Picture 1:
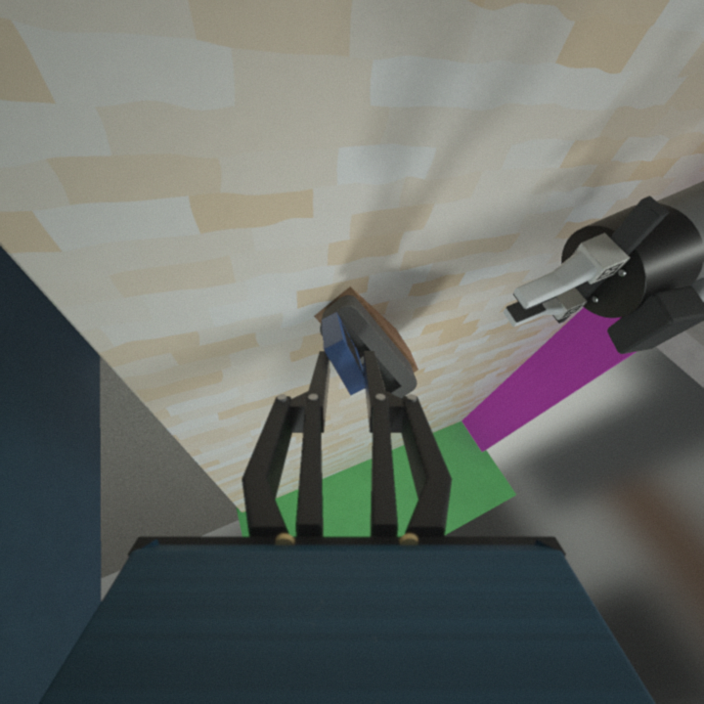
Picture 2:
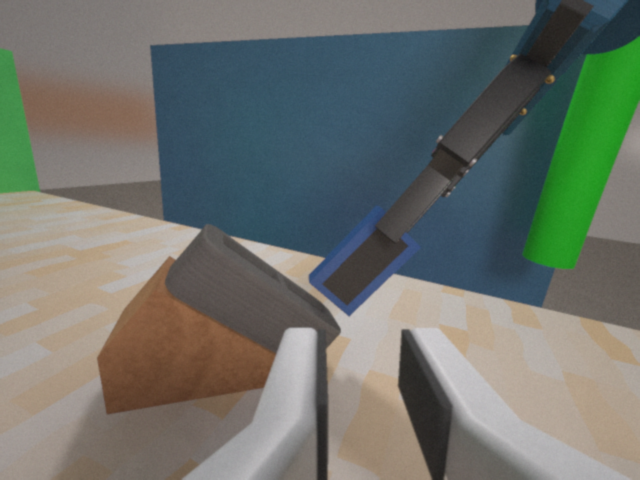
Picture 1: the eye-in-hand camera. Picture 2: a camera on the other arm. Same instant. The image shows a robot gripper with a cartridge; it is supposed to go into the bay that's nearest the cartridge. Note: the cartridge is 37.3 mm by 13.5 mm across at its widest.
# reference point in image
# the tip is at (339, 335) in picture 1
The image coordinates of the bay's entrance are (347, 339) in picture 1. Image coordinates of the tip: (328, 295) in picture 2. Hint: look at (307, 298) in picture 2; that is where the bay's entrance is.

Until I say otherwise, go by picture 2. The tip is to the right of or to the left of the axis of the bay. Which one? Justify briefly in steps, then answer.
Tip at (328, 295), bay at (307, 298)
Gap along the axis ≈ 9.6 mm
Pushed straight in, it lands at (319, 306)
Its miss has a component of 13.7 px to the right
Scale that way ≈ 1.48 px/mm
Offset = 13.7 / 1.48 = 9.3 mm
Answer: right
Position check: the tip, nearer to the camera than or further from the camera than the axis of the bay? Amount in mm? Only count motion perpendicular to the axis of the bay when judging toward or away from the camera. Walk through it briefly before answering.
Picture 2: tip at (328, 295), bay at (307, 298)
Picture 1: tip at (339, 335), bay at (347, 339)
Let g be the gap along the axis, d the offset away from picture 2's camera, and s the offset to the right in picture 2
s ≈ 9.2 mm
In picture 2 it looks 10.6 mm out along the axis: 0.98 g + 0.21 d = 10.6
In picture 1 it looks -6.7 mm across the axis (right is positive): -0.99 d - 0.11 s = -6.7
Solving: g = 9.6 mm, d = 5.7 mm
Answer: 5.7 mm further
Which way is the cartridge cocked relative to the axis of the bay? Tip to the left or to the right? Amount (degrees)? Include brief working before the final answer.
Tip at (328, 295)
50 mm back along its center line: (380, 244)
If it were straight, that would be at (376, 241)
The difference has a component of 4.4 px to the right
At about 1.51 px/mm, that's 4.4 / 1.51 = 2.9 mm
Its back end leans asin(2.9 / 50) = 3° that way, so its tip points to the left
Answer: 3 degrees left
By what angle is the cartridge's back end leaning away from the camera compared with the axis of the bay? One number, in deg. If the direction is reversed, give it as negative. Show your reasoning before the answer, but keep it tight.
If it were straight, the cartridge would be seen about 81° from end-on
It's seen about 75° from end-on
Its back end leans 81 - 75 = 6° nearer to the camera, so its tip points further from the camera
Answer: -6
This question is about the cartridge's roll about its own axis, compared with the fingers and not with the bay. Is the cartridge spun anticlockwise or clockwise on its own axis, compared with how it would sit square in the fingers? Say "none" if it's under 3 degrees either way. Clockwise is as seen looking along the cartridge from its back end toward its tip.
anticlockwise
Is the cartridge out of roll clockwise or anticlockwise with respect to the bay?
clockwise
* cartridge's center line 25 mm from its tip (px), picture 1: (341, 345)
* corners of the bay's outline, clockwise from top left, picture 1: (323, 328), (340, 315), (371, 350), (354, 362)
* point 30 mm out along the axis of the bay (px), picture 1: (347, 355)
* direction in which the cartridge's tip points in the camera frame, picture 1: [-0.09, -0.37, 0.92]
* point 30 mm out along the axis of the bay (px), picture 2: (337, 264)
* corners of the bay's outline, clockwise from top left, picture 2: (281, 275), (325, 306), (333, 320), (287, 288)
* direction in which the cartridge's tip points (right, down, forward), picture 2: [-0.69, 0.71, 0.14]
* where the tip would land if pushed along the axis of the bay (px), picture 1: (339, 330)
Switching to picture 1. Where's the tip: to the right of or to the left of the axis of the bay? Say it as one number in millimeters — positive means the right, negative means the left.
-7.0
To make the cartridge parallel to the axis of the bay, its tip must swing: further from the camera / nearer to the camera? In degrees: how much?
4 degrees nearer
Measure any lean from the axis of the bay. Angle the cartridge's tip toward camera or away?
toward
